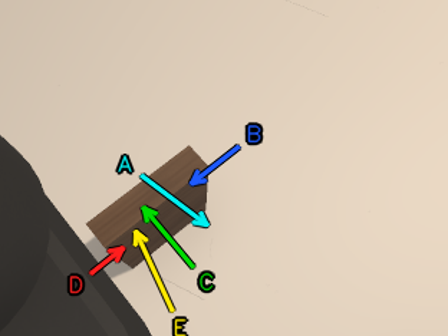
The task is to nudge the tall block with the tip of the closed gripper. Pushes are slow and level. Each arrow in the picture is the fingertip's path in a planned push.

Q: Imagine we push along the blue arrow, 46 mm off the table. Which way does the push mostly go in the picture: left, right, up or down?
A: left

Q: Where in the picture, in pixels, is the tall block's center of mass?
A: (157, 215)

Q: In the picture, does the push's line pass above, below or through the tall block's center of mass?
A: Through it

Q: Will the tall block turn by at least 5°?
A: No.
